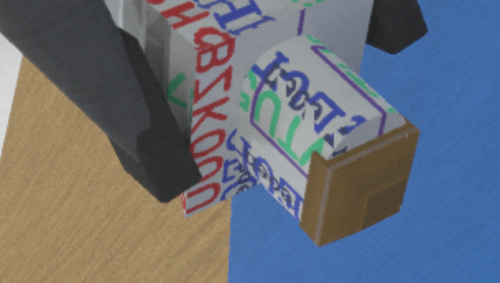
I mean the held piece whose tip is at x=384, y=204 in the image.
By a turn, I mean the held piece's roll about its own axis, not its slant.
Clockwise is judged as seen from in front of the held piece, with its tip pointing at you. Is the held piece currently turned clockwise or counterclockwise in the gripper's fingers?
clockwise
